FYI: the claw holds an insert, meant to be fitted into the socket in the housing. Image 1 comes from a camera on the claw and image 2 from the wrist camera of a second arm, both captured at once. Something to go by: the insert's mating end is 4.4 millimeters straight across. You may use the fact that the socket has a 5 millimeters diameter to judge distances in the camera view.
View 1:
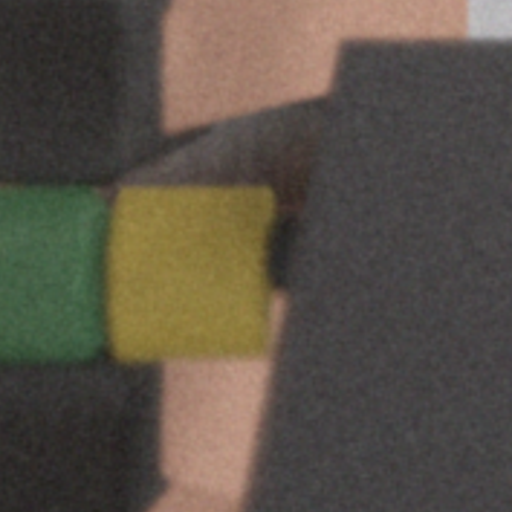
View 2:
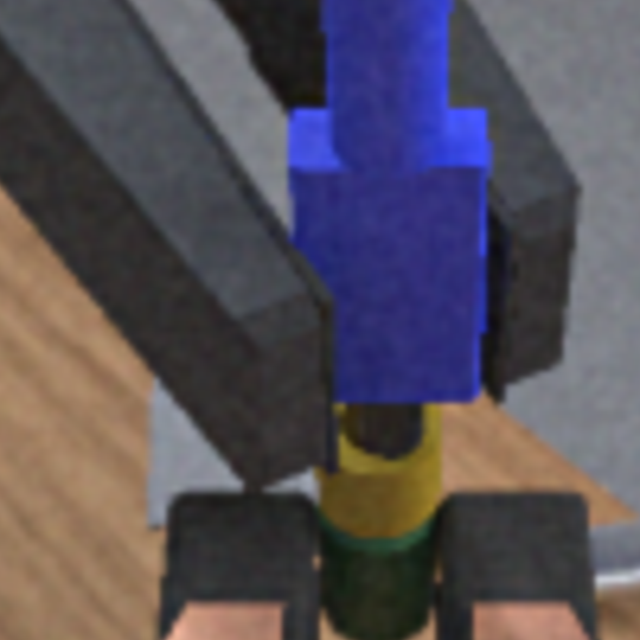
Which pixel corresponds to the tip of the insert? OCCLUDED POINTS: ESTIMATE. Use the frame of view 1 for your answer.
(273, 252)
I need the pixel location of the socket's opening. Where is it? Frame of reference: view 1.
(267, 273)
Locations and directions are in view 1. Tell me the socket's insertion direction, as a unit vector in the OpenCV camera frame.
[-1.00, 0.00, 0.00]
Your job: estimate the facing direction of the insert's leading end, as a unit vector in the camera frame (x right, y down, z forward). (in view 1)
[-1.00, -0.01, 0.02]
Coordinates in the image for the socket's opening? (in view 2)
(377, 422)
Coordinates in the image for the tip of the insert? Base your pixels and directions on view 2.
(391, 435)
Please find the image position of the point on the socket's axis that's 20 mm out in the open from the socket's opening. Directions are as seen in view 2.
(377, 219)
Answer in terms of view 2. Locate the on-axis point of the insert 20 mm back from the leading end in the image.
(389, 227)
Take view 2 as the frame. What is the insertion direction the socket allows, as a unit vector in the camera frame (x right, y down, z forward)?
[0.00, 0.63, 0.78]
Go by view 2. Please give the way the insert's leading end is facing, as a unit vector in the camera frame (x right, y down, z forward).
[0.01, 0.65, 0.76]
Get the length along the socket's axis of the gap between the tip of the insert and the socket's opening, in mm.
0.2
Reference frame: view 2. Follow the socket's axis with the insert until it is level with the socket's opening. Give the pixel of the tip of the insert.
(391, 437)
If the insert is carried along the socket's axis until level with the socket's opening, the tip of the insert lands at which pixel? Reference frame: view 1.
(269, 252)
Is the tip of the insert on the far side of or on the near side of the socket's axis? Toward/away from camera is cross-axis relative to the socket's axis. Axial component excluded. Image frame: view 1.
far side
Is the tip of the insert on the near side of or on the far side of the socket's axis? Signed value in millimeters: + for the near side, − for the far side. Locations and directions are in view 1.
-1.1
